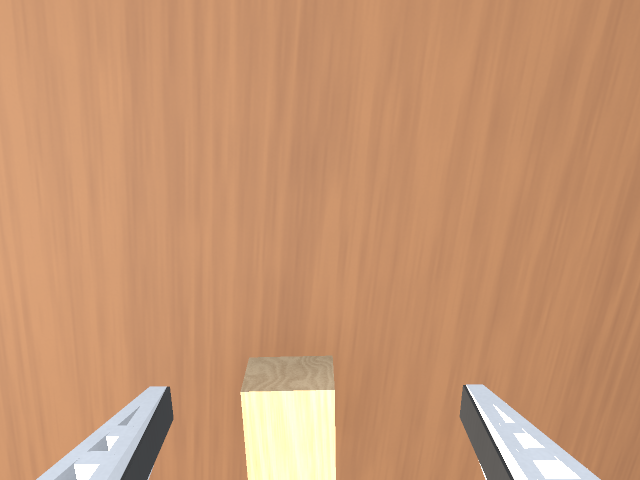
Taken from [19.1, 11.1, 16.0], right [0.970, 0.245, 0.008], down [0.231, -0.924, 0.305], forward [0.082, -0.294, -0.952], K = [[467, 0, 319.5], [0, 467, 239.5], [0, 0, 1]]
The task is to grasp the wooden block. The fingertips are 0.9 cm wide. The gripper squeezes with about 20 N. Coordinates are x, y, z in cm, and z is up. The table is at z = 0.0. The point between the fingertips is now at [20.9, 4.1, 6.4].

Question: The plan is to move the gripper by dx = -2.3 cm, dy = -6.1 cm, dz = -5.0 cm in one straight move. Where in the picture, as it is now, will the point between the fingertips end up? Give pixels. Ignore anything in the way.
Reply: [217, 437]

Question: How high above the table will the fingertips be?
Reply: 1.4 cm

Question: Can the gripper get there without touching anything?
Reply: No
